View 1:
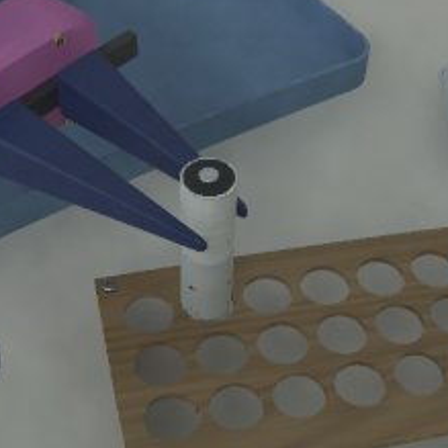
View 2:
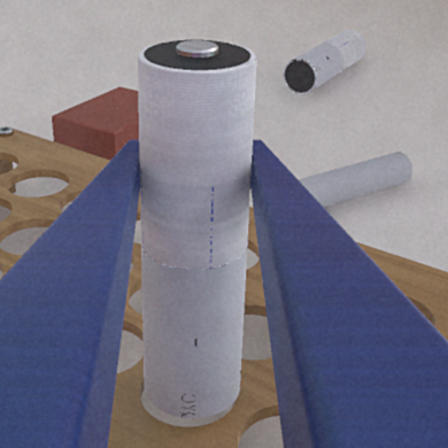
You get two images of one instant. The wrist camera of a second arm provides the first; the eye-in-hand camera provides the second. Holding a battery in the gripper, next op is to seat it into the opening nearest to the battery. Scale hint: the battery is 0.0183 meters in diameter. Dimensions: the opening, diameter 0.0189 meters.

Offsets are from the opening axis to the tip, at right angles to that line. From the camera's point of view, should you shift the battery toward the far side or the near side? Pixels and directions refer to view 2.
The far side
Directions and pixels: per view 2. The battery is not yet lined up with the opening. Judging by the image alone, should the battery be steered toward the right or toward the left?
Toward the left
